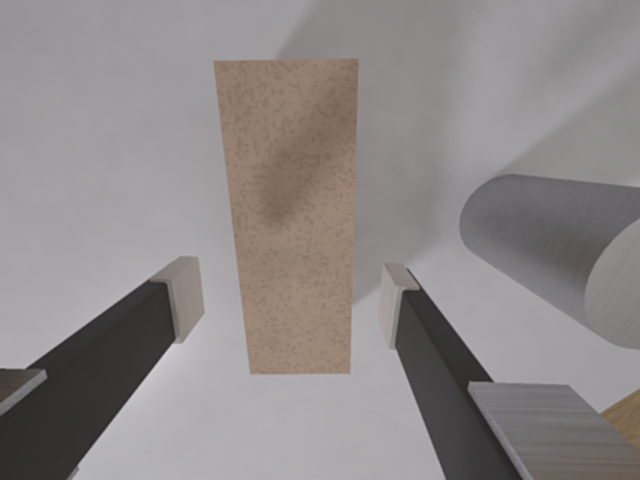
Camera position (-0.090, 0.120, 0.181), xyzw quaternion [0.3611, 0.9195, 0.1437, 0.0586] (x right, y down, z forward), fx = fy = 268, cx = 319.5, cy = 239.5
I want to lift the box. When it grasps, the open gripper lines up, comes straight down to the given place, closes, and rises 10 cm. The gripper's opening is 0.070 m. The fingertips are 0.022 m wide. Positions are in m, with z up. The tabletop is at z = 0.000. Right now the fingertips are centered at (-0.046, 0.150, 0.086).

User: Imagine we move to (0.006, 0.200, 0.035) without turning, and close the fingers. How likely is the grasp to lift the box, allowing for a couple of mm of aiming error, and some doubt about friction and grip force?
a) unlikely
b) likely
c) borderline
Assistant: b

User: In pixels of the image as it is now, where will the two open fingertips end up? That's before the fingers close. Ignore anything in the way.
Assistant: (243, 349) and (350, 352)

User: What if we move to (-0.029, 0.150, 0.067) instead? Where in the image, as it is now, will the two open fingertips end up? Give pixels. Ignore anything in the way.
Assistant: (195, 290) and (342, 294)

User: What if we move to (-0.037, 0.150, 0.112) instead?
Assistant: (147, 344) and (372, 351)

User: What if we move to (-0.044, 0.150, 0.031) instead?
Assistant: (238, 245) and (357, 249)

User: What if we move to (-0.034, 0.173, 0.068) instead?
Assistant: (239, 316) and (382, 321)

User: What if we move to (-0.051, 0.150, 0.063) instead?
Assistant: (228, 257) and (377, 262)

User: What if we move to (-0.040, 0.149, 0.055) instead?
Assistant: (218, 264) and (356, 269)

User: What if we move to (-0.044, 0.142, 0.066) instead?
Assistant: (205, 257) and (357, 262)
